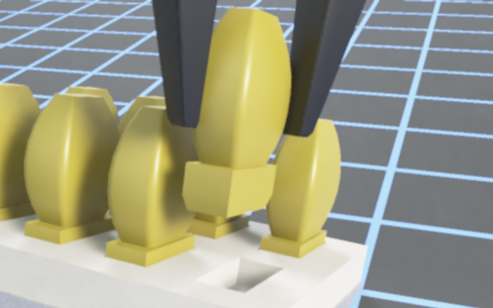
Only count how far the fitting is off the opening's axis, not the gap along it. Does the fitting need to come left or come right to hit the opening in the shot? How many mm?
Right, 5 mm
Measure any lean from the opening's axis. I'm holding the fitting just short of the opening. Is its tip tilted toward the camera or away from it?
Toward the camera.
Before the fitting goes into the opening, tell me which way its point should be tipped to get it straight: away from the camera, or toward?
Away
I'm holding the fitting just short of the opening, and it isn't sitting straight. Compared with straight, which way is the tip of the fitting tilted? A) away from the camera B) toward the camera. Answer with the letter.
B
